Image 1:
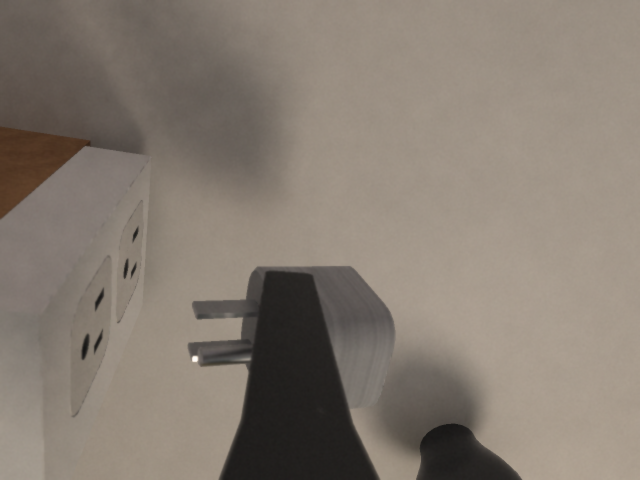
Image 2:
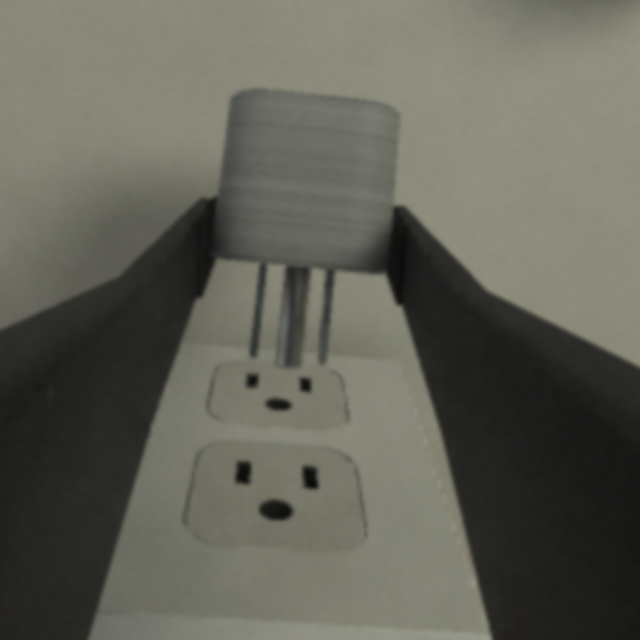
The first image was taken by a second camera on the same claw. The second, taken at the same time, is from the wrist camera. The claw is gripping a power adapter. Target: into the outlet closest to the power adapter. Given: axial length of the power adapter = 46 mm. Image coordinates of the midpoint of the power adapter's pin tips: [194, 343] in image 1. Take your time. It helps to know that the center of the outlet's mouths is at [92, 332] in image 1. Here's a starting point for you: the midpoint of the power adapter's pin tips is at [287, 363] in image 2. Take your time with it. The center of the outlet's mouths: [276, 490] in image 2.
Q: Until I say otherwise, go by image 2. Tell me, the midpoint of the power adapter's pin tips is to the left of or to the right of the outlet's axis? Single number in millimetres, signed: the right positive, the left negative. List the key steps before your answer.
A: Leading end at [287, 363], outlet at [276, 490]
Gap along the axis ≈ 24.5 mm
Pushed straight in, it lands at [273, 492]
Its miss has a component of 2.8 px to the left
Scale that way ≈ 5.48 px/mm
Offset = 2.8 / 5.48 = 0.5 mm
=> -0.5
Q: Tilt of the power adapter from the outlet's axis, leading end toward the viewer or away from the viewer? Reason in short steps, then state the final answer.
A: If it were straight, the power adapter would be seen about 66° from end-on
It's seen about 83° from end-on
Its back end leans 83 - 66 = 17° away from the viewer, so its leading end points toward the viewer
=> Toward
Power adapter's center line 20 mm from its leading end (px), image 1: [271, 338]
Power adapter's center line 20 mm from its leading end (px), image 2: [299, 250]
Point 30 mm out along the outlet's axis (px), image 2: [293, 333]
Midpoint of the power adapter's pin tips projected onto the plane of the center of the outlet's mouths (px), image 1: [92, 331]
